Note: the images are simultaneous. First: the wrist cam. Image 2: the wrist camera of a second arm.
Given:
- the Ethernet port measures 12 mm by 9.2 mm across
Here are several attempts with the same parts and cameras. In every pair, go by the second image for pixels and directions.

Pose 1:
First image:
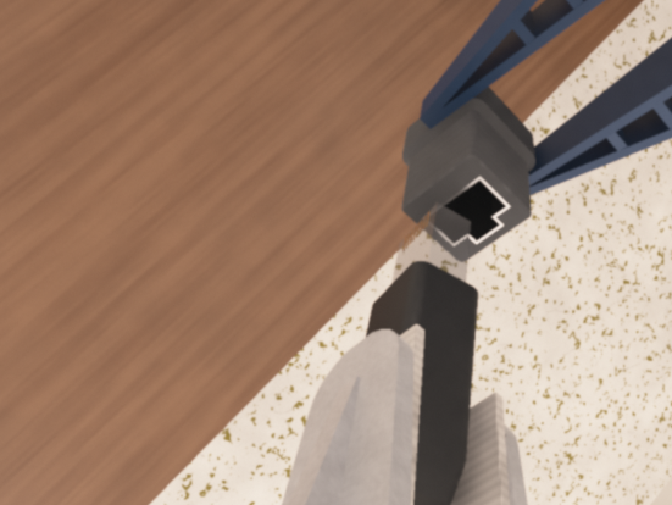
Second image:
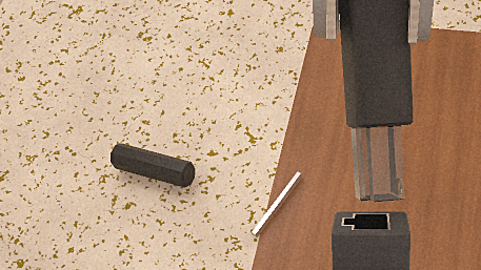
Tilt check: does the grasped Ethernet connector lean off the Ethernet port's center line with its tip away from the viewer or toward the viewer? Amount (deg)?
toward, 6 deg

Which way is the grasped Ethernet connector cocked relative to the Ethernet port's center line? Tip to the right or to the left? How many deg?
right, 3 deg

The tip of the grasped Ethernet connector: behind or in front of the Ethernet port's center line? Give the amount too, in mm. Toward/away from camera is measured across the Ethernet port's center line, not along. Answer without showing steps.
behind, 5 mm

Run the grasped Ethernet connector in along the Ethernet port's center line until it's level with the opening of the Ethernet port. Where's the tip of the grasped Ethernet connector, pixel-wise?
(382, 215)

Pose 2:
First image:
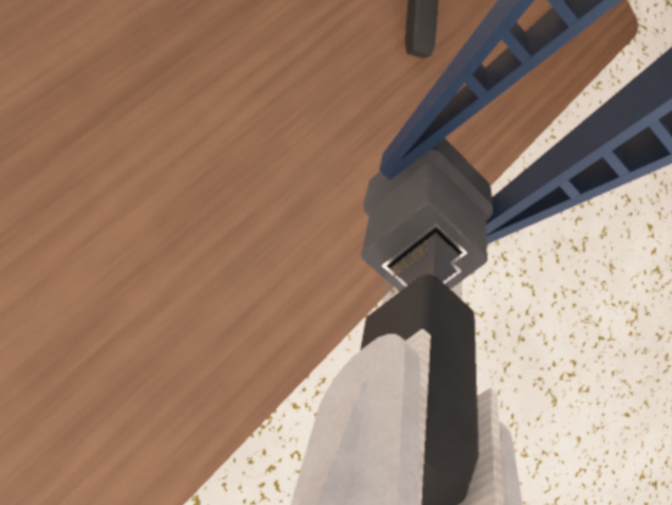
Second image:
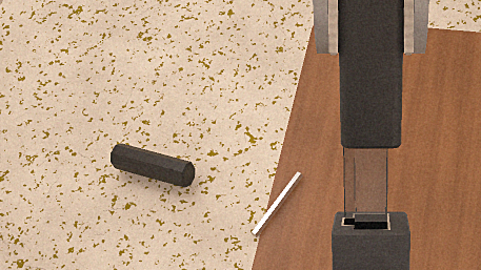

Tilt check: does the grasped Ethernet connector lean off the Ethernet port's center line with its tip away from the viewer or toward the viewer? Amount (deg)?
0 deg

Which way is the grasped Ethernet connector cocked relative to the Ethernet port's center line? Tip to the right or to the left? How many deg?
0 deg

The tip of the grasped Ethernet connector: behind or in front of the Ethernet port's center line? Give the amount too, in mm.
0 mm

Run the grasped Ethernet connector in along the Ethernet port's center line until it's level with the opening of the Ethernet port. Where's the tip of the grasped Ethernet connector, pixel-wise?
(370, 221)

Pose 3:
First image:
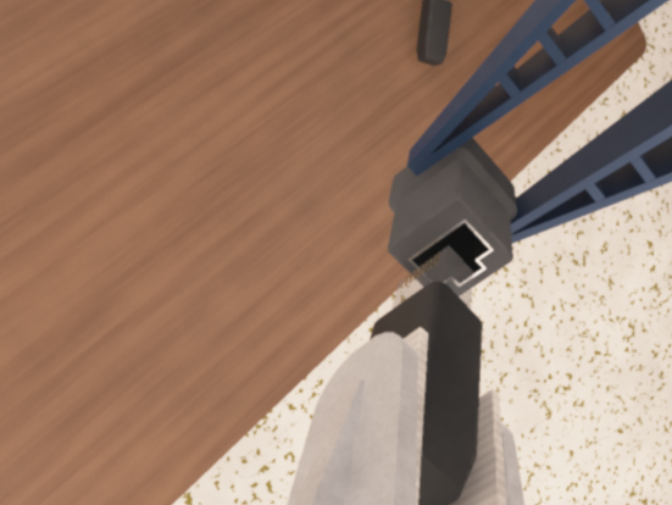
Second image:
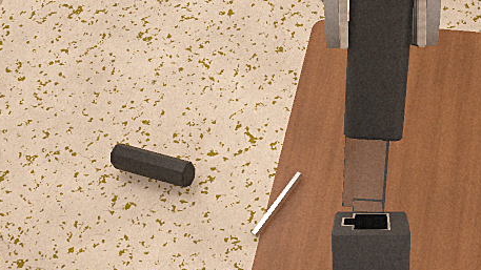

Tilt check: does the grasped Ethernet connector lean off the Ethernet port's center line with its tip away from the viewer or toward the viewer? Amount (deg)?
0 deg

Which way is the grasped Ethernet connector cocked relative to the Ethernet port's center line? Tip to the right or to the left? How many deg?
left, 4 deg

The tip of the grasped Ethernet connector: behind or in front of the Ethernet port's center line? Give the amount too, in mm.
behind, 4 mm

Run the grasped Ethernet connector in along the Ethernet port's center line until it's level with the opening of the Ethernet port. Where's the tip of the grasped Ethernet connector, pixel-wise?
(367, 216)
